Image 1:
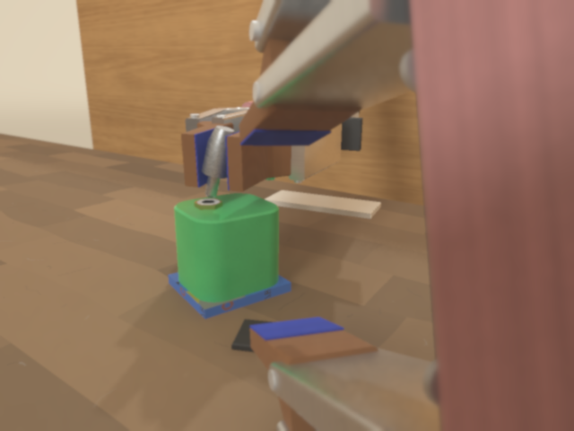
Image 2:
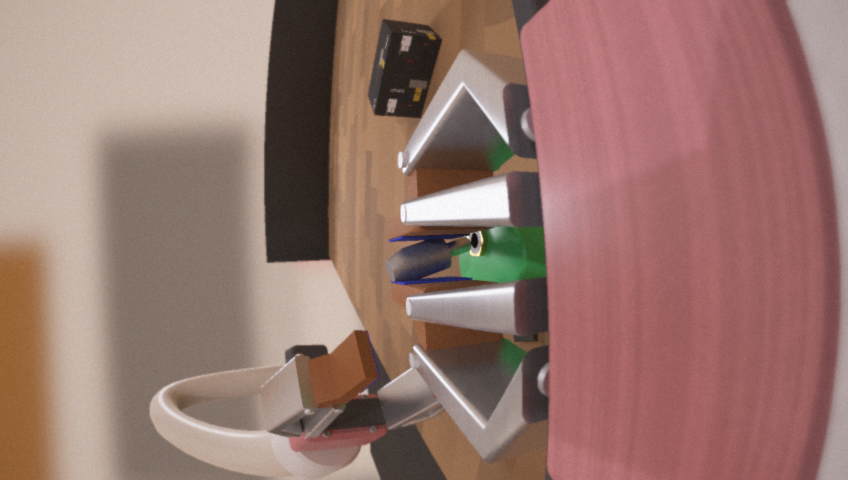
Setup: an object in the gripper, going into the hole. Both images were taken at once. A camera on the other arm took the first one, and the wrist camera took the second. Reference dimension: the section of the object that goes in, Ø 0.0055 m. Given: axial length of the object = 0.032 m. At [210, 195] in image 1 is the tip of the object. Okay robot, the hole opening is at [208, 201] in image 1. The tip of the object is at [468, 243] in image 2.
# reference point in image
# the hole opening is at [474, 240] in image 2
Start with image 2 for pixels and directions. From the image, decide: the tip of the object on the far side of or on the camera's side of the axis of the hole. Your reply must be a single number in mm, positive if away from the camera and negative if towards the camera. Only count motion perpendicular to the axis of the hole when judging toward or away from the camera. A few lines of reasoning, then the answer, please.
Image 2: tip at [468, 243], hole at [474, 240]
Image 1: tip at [210, 195], hole at [208, 201]
Let g be the gap along the axis, d the offset away from image 2's camera, and s the offset downward in image 2
s ≈ 0.9 mm
In image 2 it looks 2.2 mm out along the axis: 0.88 g + 0.47 d = 2.2
In image 1 it looks 2.6 mm out along the axis: 0.96 g - 0.23 d - 0.14 s = 2.6
Solving: g = 2.7 mm, d = -0.4 mm
Final answer: -0.4

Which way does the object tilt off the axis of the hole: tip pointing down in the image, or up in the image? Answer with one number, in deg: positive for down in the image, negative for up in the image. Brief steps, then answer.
Tip at [468, 243]
30 mm back along its center line: [394, 269]
If it were straight, that would be at [389, 246]
The difference has a component of 22.7 px down in the image
At about 2.94 px/mm, that's 22.7 / 2.94 = 7.7 mm
Its rear end leans asin(7.7 / 30) = 15° that way, so its tip points up in the image
Final answer: -15

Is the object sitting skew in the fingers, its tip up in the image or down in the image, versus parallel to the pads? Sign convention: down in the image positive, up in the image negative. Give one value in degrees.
-15

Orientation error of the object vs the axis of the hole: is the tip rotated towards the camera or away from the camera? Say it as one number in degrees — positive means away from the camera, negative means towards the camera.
2
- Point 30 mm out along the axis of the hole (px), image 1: [205, 135]
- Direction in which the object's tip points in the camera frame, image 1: [-0.26, 0.90, 0.35]
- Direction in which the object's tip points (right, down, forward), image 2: [0.88, -0.29, 0.36]
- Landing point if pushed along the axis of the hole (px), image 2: [475, 243]
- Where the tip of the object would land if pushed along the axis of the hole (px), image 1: [210, 201]
